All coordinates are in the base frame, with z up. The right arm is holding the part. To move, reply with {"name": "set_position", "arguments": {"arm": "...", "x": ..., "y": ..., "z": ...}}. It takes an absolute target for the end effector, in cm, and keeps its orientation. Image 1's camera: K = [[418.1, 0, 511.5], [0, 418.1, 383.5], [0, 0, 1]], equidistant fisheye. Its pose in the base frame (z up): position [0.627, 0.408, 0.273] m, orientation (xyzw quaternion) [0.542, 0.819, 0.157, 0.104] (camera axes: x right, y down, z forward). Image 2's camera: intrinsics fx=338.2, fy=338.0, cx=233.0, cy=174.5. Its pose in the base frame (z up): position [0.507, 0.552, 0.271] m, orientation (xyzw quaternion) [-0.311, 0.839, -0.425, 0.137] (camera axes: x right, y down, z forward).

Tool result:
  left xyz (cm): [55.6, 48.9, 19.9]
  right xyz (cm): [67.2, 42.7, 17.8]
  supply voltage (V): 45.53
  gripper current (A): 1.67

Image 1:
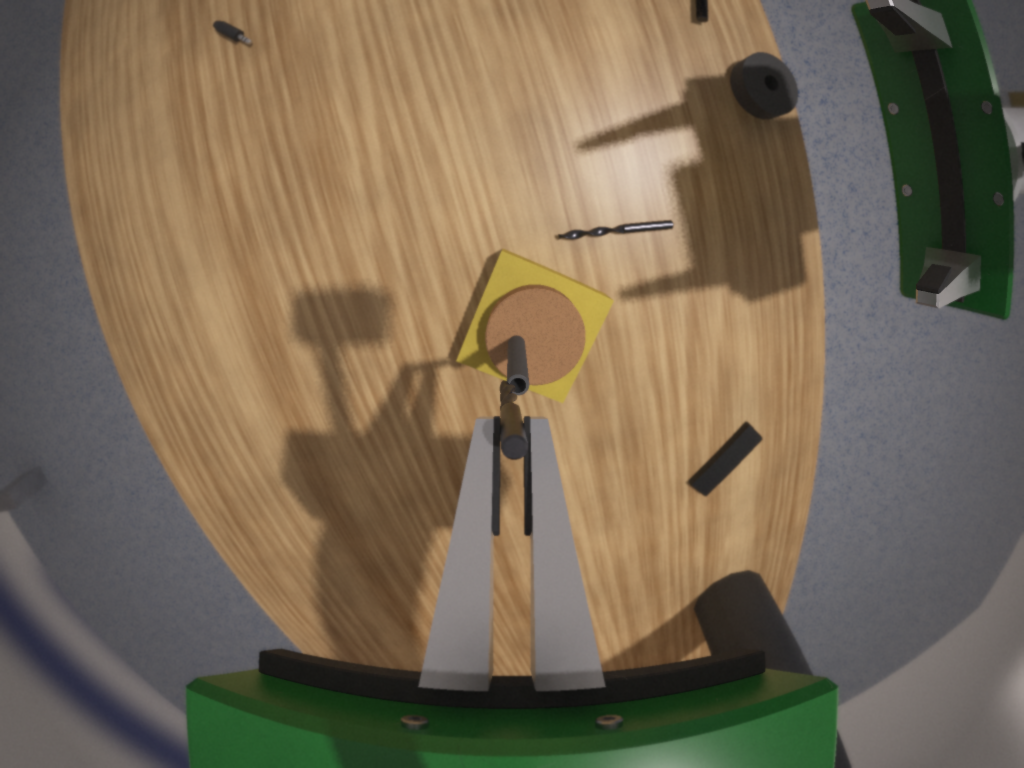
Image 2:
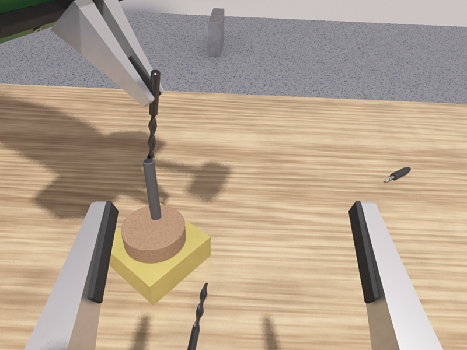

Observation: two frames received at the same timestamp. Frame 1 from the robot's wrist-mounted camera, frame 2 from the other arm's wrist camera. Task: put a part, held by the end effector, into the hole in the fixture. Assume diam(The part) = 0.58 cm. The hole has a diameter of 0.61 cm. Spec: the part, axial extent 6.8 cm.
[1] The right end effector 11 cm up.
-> {"name": "set_position", "arguments": {"arm": "right", "x": 67.2, "y": 42.7, "z": 28.8}}
